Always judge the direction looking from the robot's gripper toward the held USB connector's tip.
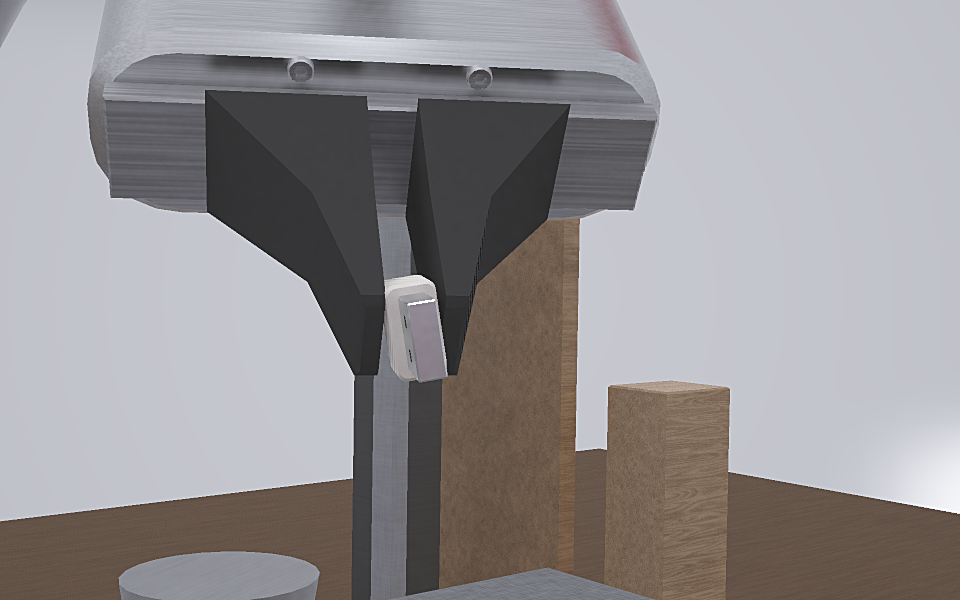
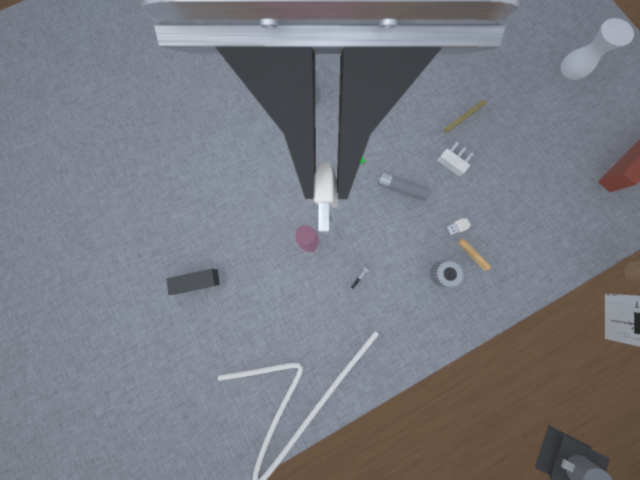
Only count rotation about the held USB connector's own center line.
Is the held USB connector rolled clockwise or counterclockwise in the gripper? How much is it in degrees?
10° clockwise
